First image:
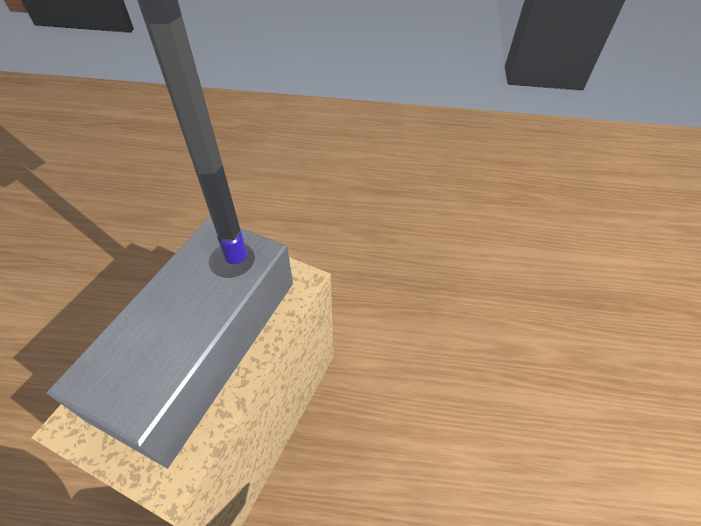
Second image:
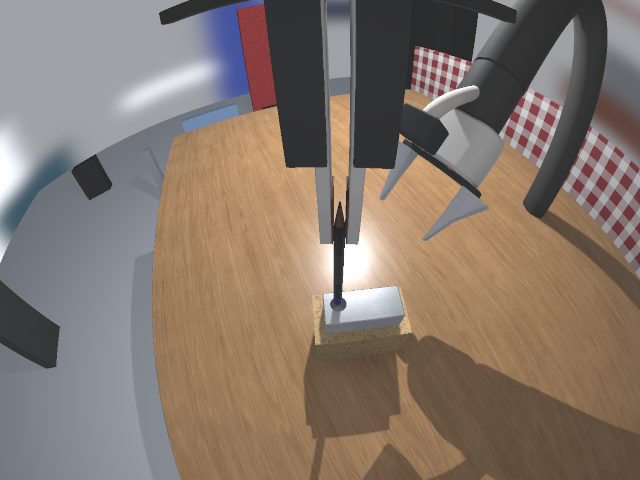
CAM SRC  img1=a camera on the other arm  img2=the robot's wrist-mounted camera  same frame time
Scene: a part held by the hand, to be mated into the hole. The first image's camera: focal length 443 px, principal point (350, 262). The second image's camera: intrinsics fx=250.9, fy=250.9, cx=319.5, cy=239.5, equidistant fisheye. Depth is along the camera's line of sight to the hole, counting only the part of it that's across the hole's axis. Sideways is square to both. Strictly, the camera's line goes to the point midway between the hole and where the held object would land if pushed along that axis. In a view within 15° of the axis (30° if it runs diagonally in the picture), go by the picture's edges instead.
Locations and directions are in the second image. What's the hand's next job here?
It's lined up and straight, so guide it straight in.
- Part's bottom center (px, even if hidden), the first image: (236, 257)
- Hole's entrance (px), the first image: (231, 259)
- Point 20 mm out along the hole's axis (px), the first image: (217, 215)
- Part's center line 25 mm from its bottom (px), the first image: (218, 199)
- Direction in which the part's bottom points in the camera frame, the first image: [-0.01, 0.61, 0.79]
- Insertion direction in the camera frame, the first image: [-0.01, 0.61, 0.79]
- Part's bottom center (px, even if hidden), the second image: (337, 301)
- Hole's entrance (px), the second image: (338, 304)
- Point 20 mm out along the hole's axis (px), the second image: (338, 293)
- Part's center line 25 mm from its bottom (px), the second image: (338, 288)
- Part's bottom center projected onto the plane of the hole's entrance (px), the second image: (337, 302)
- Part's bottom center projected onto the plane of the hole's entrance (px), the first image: (237, 259)
